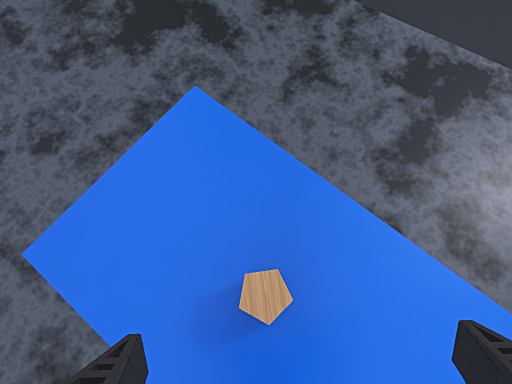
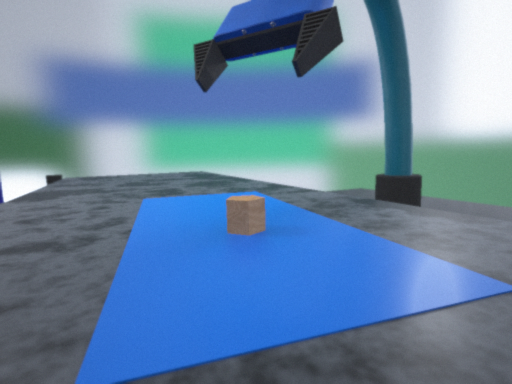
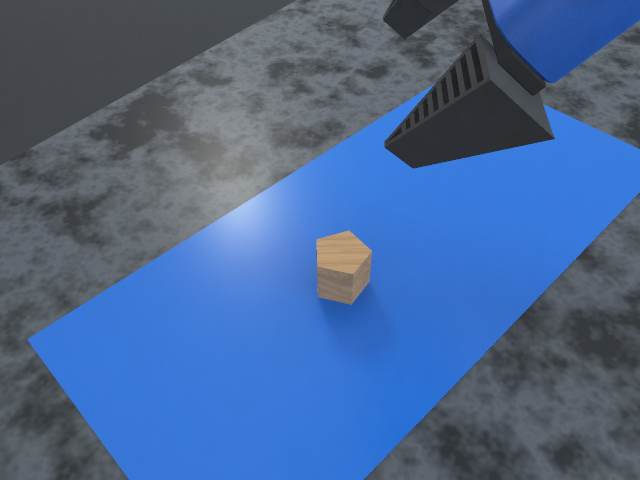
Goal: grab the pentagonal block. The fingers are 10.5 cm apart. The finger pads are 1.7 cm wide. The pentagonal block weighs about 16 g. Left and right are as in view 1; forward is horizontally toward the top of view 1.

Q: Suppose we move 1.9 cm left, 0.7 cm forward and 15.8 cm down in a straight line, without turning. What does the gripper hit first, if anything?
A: The table
